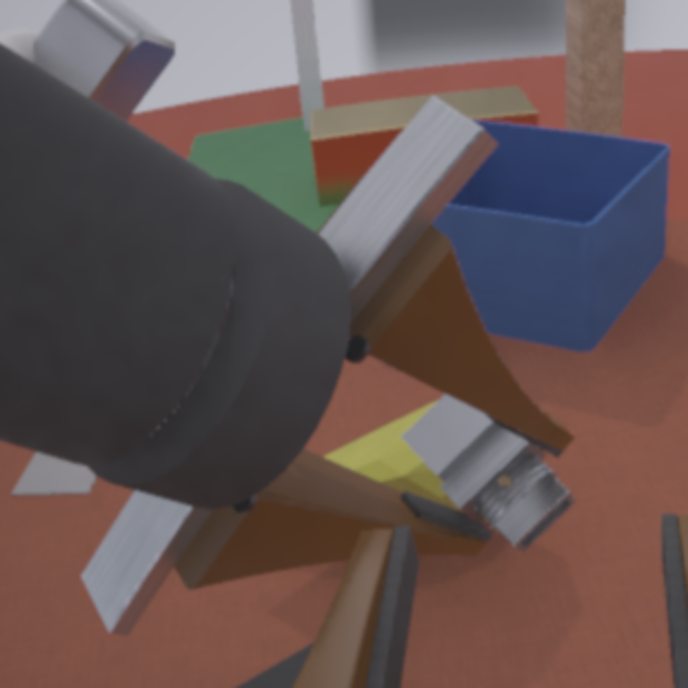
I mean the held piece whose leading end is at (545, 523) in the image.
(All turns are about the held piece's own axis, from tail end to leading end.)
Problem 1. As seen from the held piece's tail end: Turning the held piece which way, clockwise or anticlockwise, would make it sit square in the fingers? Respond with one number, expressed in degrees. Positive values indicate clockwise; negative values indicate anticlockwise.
13
